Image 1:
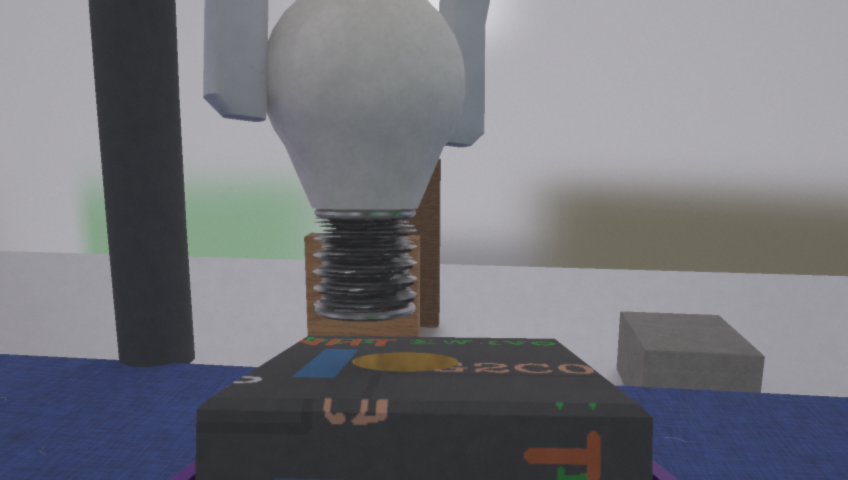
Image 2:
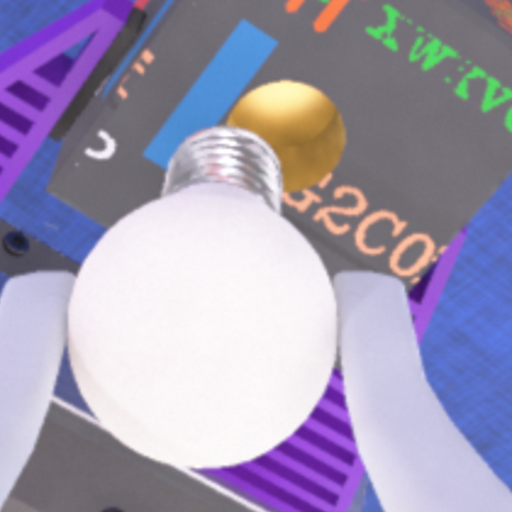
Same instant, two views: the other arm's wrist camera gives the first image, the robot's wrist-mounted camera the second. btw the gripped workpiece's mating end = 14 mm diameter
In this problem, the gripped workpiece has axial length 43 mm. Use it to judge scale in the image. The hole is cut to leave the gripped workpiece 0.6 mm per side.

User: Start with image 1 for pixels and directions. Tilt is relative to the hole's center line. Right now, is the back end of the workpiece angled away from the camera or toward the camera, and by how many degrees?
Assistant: Toward the camera, 5.3 degrees

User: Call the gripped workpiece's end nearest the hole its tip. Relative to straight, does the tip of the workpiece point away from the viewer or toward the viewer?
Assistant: away

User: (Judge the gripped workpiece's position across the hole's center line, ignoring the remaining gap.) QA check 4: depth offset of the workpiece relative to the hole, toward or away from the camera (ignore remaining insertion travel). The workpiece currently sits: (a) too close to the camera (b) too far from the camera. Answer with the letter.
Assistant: a

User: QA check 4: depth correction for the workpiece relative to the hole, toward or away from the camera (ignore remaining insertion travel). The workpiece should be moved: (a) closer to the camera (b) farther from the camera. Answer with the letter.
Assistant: b

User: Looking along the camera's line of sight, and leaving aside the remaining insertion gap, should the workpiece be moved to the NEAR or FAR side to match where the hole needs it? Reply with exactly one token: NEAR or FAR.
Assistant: FAR

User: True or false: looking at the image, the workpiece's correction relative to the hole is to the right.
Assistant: True

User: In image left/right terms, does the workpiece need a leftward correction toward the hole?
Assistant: No
